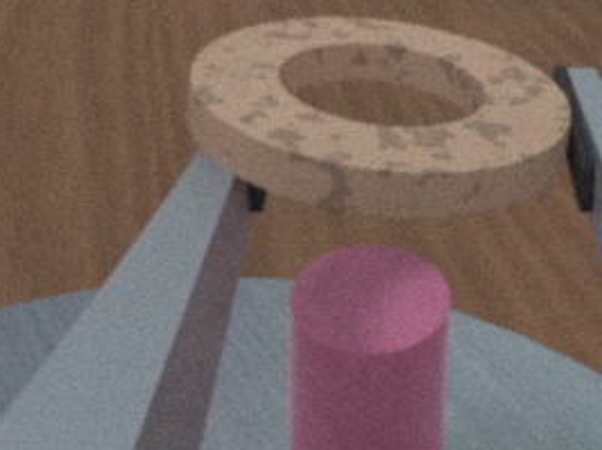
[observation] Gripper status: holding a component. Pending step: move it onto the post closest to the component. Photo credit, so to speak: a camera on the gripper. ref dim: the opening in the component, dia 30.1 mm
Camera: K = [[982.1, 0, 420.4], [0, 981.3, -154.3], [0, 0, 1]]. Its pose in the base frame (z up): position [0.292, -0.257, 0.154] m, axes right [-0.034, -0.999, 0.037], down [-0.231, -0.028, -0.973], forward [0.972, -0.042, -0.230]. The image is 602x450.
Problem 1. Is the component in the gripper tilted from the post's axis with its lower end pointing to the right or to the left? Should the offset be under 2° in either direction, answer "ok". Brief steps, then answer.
Lower end at [377, 120]
10 mm back along its center line: [386, 55]
If it were straight, that would be at [379, 57]
The difference has a component of 6.4 px to the right
At about 6.97 px/mm, that's 6.4 / 6.97 = 0.9 mm
Its top leans asin(0.9 / 10) = 5° that way, so its lower end points to the left
Answer: Left
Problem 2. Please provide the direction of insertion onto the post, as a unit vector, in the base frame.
[0.00, 0.00, -1.00]
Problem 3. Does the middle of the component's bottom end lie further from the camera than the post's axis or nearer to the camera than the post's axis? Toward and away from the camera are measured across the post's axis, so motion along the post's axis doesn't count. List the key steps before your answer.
Lower end at [377, 120], post at [370, 295]
Gap along the axis ≈ 33.3 mm
Pushed straight on, it lands at [371, 317]
Its miss has a component of 22.1 px nearer to the camera
Scale that way ≈ 4.41 px/mm
Offset = 22.1 / 4.41 = 5.0 mm
Answer: Nearer
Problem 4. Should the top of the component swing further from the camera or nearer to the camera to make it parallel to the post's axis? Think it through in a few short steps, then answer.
If it were straight, the component would be seen about 61° from end-on
It's seen about 66° from end-on
Its top leans 66 - 61 = 5° further from the camera, so its lower end points nearer to the camera
Answer: Nearer
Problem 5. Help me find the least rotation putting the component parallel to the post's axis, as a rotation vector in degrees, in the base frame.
[-5, -5, 0]
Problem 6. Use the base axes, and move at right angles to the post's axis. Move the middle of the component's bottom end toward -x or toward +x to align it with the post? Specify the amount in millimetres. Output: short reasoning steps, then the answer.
Move to the right ≈ -0.4 mm, along [-0.01, -1.00, 0.00]
Move further from the camera ≈ 5.0 mm, along [1.00, -0.01, 0.00]
x: -0.4 × -0.01 + 5.0 × 1.0 = 5.0 mm
Answer: +x, 5.0 mm
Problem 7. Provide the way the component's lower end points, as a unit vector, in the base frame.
[-0.08, 0.09, -0.99]
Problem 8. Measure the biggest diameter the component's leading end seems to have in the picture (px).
379 px
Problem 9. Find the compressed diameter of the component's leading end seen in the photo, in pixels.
163 px
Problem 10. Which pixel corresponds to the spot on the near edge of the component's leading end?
[377, 218]
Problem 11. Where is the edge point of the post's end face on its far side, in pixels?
[371, 245]
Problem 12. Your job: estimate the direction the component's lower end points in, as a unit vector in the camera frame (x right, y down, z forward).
[-0.13, 0.98, 0.14]
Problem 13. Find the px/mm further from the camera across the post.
4.3
